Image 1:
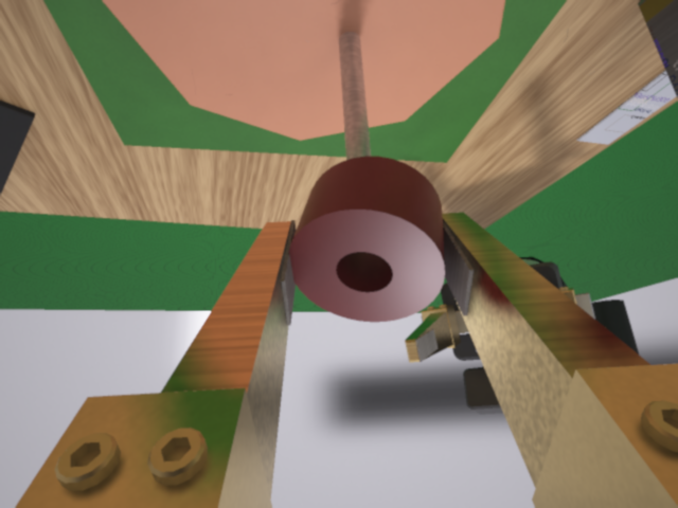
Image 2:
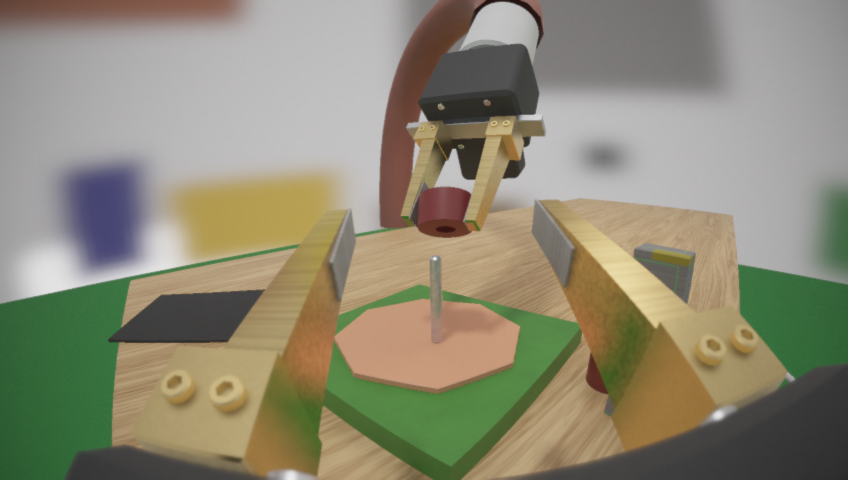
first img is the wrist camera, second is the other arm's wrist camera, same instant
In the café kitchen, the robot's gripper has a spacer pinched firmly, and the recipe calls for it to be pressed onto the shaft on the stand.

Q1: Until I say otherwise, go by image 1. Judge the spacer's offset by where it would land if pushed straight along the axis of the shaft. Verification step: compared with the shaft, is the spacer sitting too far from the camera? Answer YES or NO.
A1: NO
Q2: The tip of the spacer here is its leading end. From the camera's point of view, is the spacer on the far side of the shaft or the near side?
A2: The near side
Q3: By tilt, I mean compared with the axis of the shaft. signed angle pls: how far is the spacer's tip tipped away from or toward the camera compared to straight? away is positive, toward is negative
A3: +28°
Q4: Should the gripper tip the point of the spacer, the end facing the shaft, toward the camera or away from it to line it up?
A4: Toward the camera
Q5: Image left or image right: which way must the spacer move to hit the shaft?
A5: Image left
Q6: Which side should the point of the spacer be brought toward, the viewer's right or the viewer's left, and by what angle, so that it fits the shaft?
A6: The viewer's left, 9°
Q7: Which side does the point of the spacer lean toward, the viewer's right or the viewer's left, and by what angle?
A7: The viewer's right, 9°
